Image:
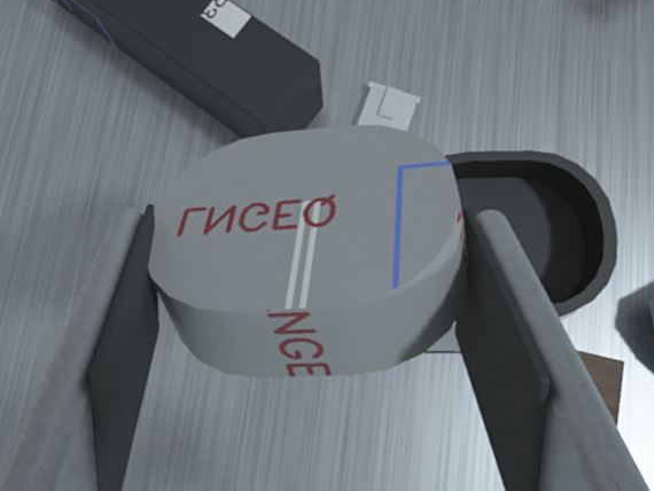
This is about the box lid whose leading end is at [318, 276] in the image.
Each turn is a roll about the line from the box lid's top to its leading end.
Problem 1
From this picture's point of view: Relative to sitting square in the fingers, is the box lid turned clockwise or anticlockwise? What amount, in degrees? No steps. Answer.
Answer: clockwise, 8°
